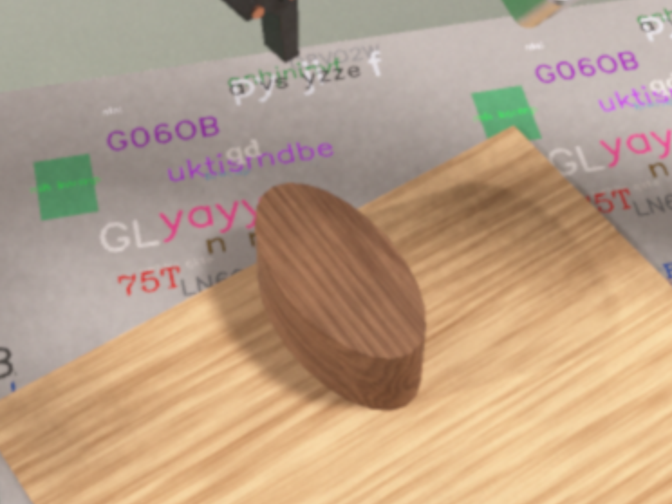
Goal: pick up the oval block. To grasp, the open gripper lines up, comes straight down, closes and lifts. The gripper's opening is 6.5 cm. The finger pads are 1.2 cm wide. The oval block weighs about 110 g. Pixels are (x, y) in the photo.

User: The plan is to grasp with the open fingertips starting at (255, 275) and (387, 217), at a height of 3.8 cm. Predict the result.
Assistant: It's held firmly, and lifts cleanly.
